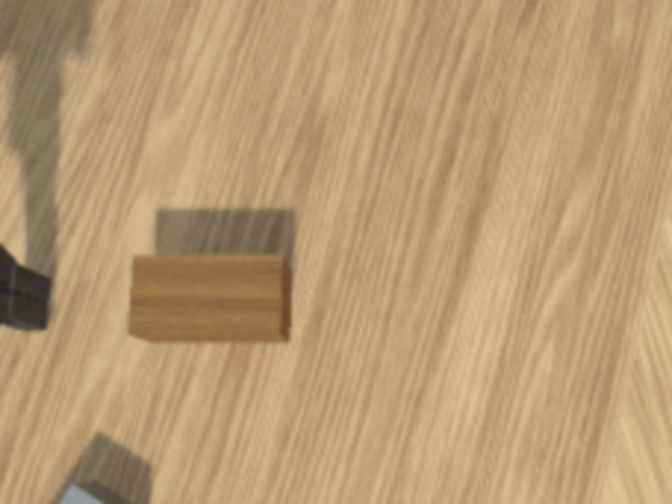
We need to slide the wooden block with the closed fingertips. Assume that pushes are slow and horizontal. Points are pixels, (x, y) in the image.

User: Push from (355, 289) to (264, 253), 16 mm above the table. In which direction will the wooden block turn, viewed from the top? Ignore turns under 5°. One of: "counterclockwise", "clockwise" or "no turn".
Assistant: counterclockwise
